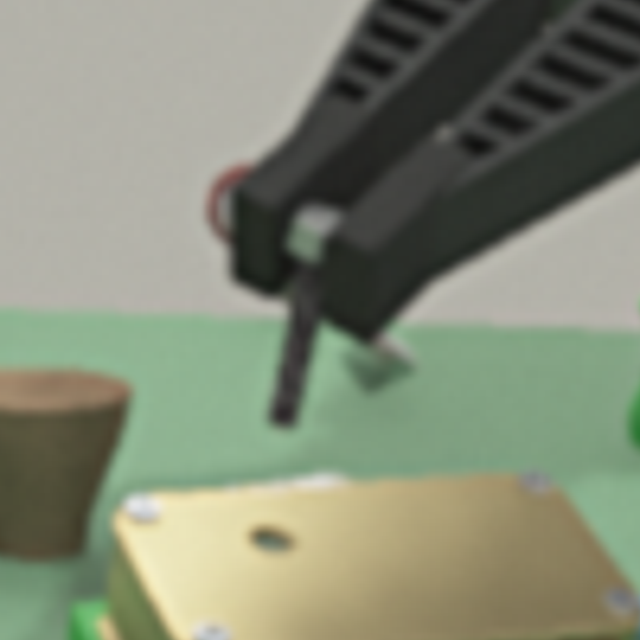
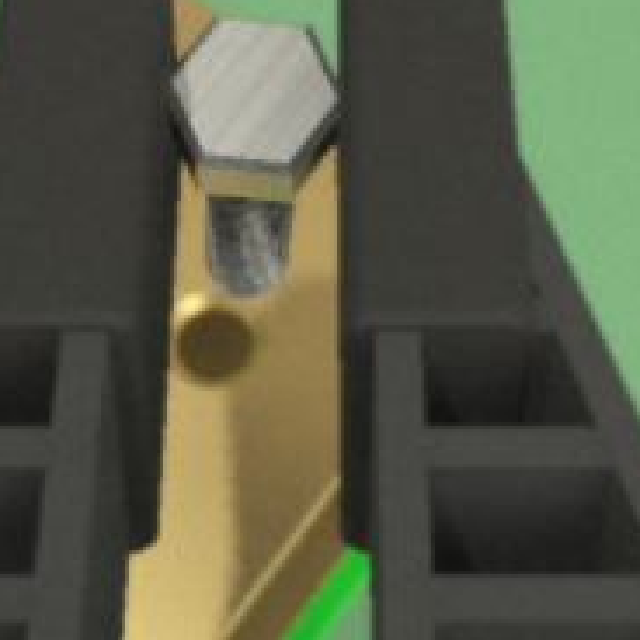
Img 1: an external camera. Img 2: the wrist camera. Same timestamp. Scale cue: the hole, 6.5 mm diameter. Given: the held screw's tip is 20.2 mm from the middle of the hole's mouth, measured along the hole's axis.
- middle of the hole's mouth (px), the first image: (271, 539)
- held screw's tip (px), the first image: (281, 424)
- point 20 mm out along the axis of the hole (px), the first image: (289, 438)
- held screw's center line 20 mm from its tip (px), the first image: (306, 311)
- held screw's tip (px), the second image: (246, 260)
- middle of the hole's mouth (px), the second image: (214, 338)
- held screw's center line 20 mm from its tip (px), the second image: (250, 176)
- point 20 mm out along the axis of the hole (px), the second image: (203, 232)
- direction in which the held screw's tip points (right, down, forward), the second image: [-0.04, 0.38, 0.92]
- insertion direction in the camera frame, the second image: [0.00, 0.52, 0.85]
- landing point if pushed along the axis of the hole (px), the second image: (253, 365)
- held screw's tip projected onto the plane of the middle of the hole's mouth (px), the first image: (263, 526)

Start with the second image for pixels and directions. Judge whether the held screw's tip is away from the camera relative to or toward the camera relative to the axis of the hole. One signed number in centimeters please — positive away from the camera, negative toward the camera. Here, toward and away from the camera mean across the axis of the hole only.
-0.3

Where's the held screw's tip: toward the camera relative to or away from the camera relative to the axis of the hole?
toward

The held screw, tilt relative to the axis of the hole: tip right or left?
left

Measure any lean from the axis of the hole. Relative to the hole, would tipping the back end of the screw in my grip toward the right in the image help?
No

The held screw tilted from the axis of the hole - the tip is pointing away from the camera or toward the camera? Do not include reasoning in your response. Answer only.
away

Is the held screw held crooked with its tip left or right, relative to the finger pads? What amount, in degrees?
2 degrees left

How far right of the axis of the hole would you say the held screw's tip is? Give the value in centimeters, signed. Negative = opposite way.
+0.3

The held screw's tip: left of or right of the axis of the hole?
right
